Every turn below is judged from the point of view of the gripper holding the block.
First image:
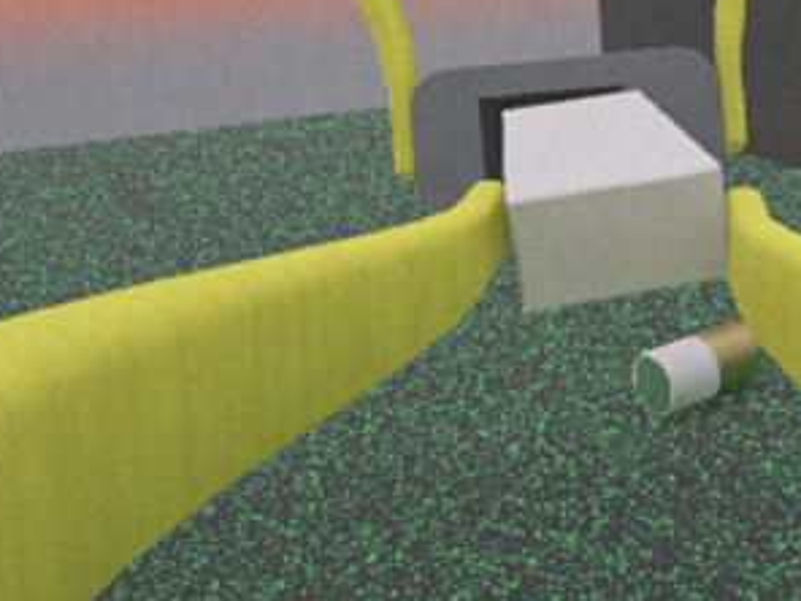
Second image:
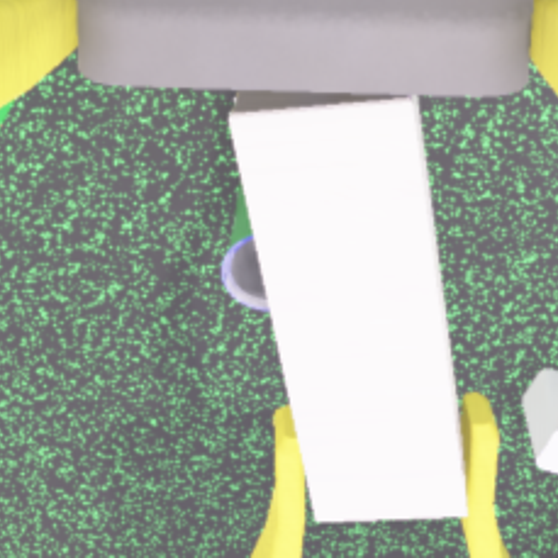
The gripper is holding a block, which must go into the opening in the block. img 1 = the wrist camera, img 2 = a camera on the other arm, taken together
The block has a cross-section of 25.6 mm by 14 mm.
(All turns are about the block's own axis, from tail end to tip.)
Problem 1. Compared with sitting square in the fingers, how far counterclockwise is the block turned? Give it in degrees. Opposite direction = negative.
9.4

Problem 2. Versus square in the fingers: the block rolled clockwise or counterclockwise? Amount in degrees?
9.4 degrees counterclockwise
